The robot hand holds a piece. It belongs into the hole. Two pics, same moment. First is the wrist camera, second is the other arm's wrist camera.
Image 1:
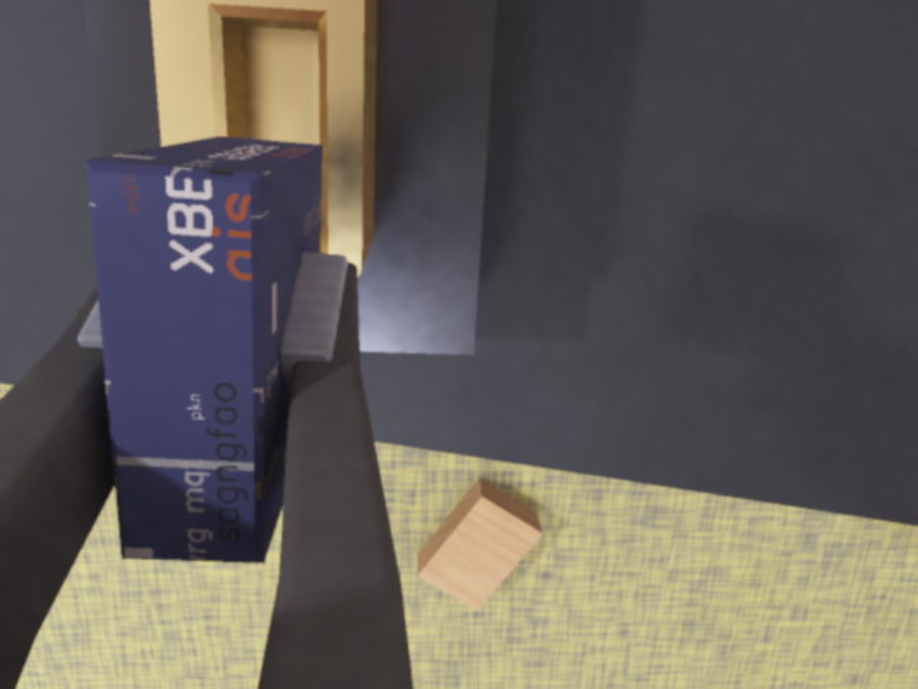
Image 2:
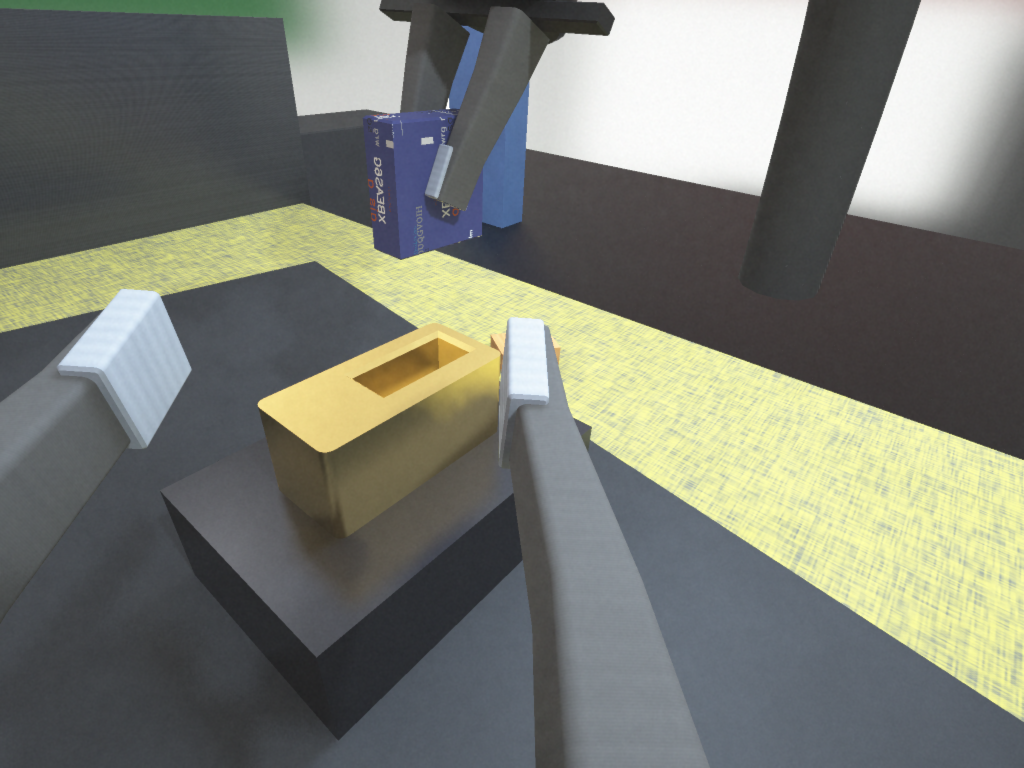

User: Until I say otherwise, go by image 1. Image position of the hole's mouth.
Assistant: [271, 139]
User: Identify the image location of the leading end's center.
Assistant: [272, 276]
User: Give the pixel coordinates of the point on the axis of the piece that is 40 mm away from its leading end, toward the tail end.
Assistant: [202, 362]
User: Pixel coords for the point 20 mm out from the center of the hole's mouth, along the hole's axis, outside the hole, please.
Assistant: [249, 143]
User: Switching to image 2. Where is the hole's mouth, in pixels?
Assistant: [413, 361]
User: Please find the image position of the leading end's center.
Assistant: [430, 243]
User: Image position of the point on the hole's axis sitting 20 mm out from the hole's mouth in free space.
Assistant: [410, 317]
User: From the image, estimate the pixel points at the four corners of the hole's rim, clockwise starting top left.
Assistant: [351, 374], [437, 333], [470, 348], [383, 393]
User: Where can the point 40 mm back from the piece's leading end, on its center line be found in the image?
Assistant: [427, 135]
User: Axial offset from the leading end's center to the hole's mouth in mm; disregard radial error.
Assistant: 43.2 mm
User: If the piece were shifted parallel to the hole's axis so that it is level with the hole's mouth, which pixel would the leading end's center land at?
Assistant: [433, 337]
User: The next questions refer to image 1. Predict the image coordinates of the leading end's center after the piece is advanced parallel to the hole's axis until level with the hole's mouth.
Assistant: [311, 232]
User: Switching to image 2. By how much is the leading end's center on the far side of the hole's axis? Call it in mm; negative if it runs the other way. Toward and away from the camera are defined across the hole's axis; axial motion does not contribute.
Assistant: 19.2
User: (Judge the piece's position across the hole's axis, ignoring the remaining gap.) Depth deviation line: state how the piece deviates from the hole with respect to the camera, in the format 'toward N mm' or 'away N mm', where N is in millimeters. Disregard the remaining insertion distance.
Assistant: away 19.2 mm
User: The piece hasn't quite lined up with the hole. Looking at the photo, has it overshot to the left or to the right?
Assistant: It has overshot to the right.
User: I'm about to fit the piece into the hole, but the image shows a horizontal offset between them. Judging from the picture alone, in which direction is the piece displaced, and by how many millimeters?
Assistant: Right, 9.2 mm.
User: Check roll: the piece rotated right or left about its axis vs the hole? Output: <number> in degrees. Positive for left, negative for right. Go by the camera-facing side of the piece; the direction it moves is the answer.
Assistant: 2
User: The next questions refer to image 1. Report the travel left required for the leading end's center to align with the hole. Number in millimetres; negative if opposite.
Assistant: 7.2
